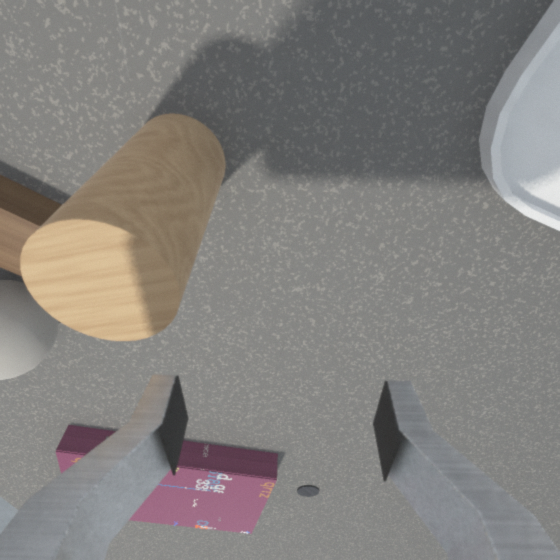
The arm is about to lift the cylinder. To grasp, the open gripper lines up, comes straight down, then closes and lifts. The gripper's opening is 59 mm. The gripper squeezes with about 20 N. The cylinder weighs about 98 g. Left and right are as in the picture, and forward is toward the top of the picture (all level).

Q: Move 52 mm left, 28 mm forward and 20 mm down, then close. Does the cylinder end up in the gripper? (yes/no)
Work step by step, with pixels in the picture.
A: Open fingertips: [14, 281] and [209, 285]
Their height above the table: 99 mm
Way in: clear.
The fingers overlap it by 3 mm from their tips.
Width at the pads: 44 mm
Once gripped, the pads press on it head-on.
Weight: about 98 g
Center of mass: [151, 207], 1 mm horizontally from the middle of where it's gripped
The pads can hold that.
Answer: yes

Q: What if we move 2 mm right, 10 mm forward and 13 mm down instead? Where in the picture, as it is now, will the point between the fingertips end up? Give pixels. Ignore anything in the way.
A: [289, 346]

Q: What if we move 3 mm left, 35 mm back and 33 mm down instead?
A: [274, 382]
